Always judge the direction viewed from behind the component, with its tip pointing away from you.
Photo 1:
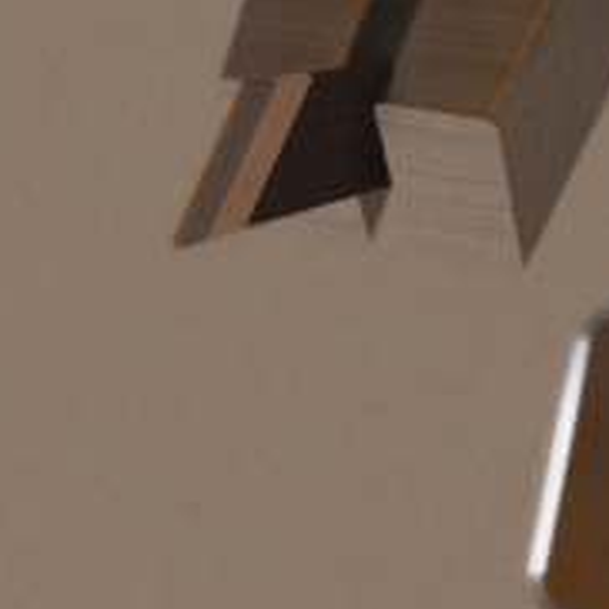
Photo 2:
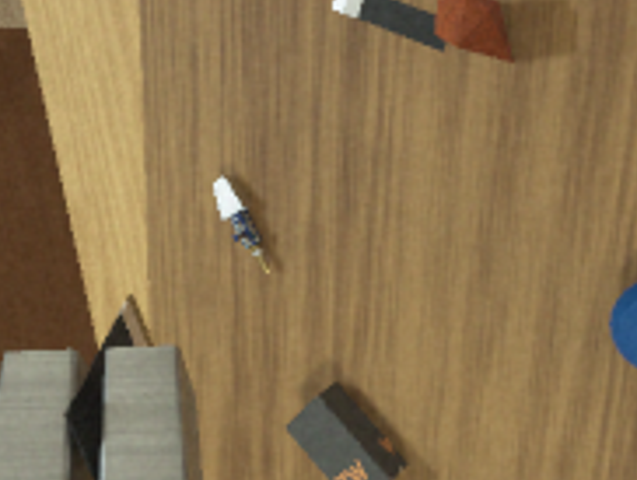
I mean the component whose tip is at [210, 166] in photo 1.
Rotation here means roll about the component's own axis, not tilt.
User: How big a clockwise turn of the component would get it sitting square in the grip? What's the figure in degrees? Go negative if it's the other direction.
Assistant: 17

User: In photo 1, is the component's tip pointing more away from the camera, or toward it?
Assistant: toward

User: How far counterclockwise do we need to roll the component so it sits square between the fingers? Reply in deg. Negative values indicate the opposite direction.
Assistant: -17
